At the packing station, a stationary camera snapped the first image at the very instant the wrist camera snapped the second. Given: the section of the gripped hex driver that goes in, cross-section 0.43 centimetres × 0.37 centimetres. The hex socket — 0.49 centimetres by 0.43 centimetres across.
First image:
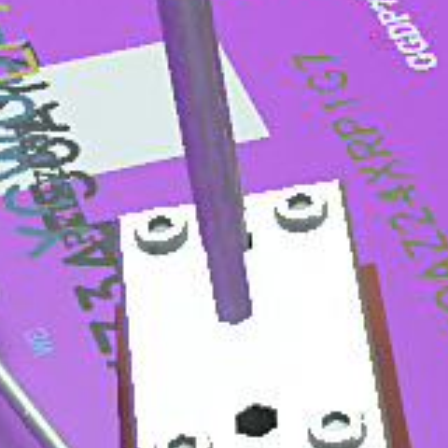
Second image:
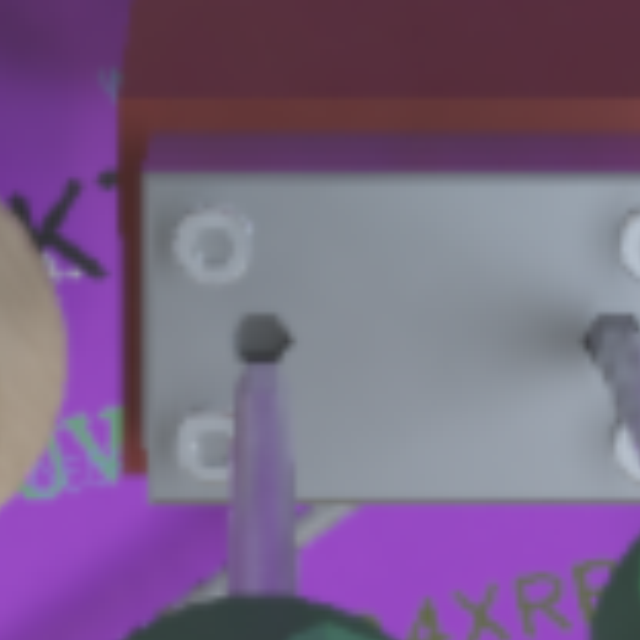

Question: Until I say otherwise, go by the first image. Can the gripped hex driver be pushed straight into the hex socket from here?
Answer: Yes. It's lined up and straight, so slide it straight in.
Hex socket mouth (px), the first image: (256, 420)
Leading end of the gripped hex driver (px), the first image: (235, 312)
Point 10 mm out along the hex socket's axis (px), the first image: (244, 355)
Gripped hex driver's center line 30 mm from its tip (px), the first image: (194, 83)
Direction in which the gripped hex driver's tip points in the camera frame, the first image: [0.15, 0.66, 0.74]
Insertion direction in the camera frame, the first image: [0.15, 0.66, 0.74]
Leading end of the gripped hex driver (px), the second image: (263, 385)
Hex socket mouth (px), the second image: (260, 341)
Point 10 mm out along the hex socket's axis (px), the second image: (260, 369)
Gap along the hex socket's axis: 16.1 mm
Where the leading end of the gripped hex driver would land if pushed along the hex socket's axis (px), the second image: (262, 338)
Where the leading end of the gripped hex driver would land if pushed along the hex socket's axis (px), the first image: (254, 419)
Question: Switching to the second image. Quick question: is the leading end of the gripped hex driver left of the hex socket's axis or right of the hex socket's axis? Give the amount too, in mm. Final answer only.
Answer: Right, 0.2 mm
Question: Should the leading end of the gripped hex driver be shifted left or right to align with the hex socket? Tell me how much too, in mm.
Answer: Left, 0.2 mm
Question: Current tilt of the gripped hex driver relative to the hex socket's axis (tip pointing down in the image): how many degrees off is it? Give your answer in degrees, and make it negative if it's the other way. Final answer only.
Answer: 0
